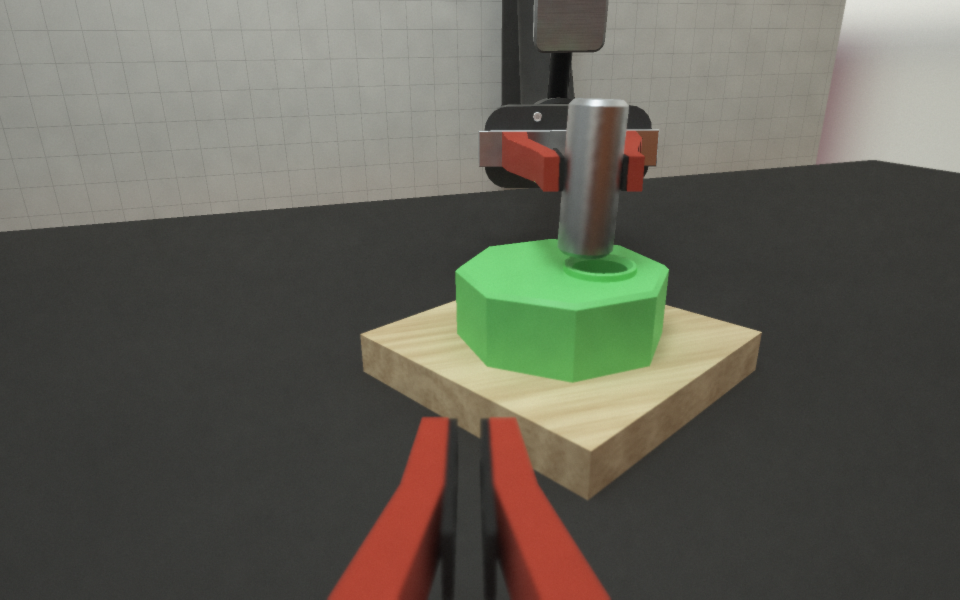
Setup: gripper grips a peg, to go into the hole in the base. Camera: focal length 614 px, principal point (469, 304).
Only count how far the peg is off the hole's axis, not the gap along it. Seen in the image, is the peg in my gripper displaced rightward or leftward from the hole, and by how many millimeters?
Leftward, 6.5 mm

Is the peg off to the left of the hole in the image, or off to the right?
It's off to the left.

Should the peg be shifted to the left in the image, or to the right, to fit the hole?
It should be shifted to the right.

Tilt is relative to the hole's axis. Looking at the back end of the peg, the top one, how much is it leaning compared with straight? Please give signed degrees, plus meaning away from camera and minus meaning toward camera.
+2°

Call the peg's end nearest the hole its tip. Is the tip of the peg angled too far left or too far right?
Too far left
